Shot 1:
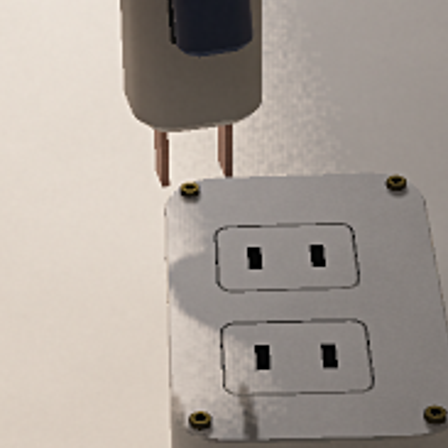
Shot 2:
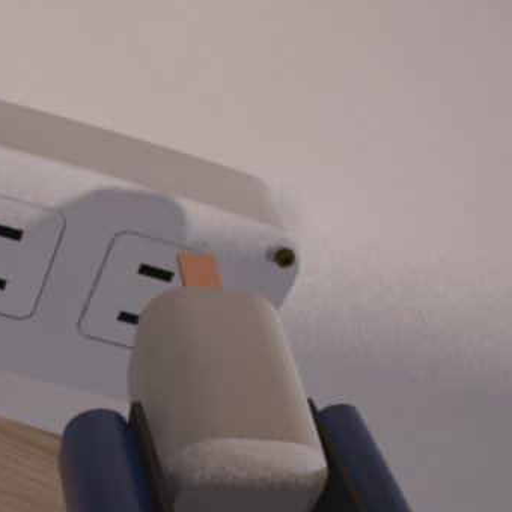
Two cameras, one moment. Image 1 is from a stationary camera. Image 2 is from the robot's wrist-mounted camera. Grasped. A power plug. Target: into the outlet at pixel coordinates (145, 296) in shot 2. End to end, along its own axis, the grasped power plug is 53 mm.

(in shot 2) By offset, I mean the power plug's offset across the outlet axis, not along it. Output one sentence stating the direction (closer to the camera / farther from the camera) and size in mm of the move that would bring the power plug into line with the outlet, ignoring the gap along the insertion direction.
Move it 16 mm farther from the camera.
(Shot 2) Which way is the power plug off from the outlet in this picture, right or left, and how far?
Right, 8 mm
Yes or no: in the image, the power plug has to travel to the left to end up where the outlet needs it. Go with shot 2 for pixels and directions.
Yes
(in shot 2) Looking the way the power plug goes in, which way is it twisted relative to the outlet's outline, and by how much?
Counterclockwise, 11°
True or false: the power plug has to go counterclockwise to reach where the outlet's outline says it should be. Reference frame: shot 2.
False.
